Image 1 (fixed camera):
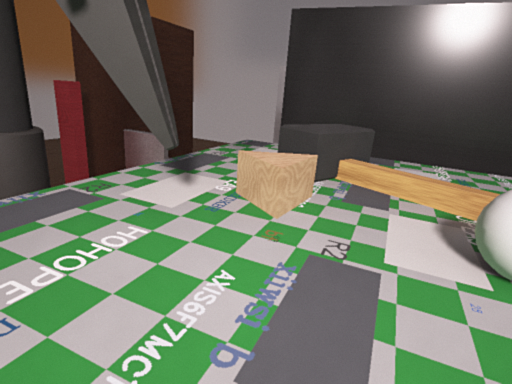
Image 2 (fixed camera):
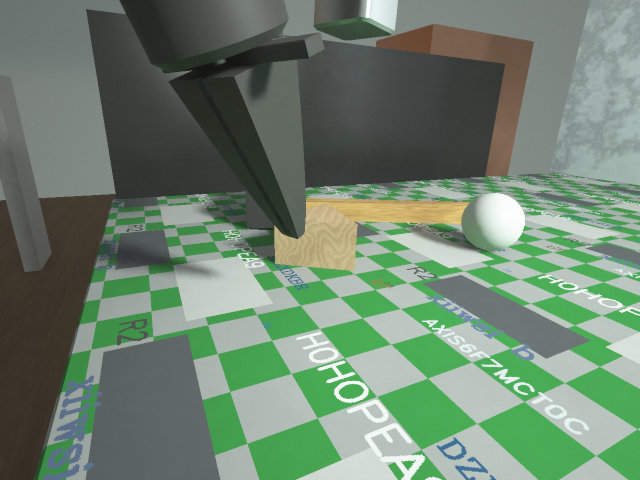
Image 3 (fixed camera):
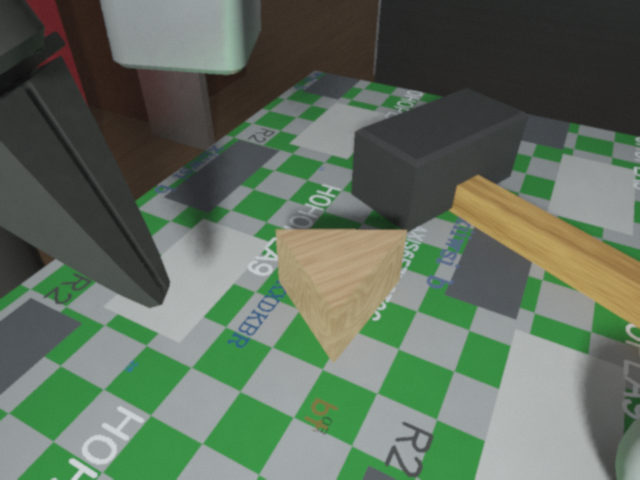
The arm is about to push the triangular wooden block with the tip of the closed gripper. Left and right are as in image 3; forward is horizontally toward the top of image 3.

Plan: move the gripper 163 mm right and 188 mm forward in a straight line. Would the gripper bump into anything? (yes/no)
yes
